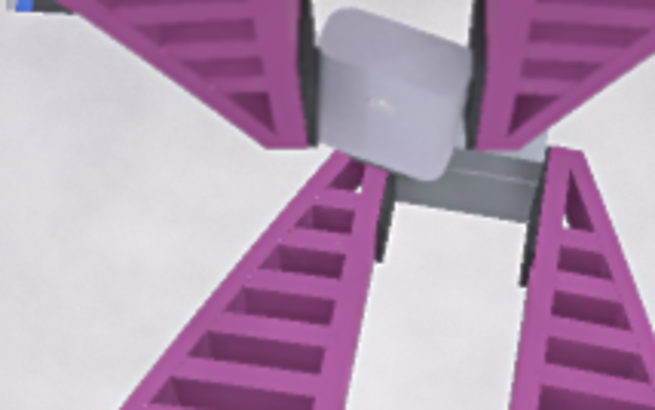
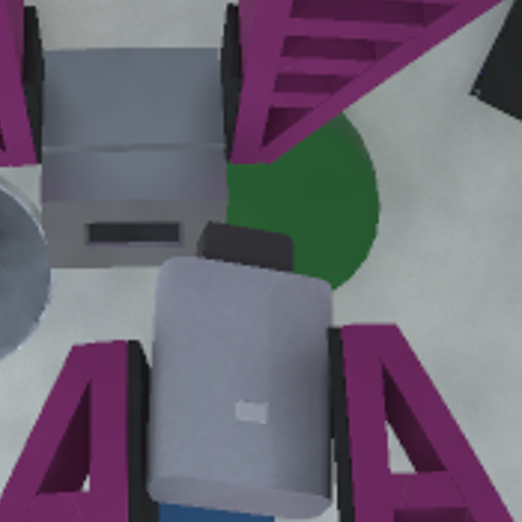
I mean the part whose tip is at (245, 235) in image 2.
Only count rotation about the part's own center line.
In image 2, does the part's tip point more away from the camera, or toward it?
away

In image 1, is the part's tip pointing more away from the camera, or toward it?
away

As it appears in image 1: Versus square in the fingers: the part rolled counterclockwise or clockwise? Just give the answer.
clockwise

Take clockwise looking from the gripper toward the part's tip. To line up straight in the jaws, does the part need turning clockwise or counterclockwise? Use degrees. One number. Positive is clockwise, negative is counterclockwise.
-20.7
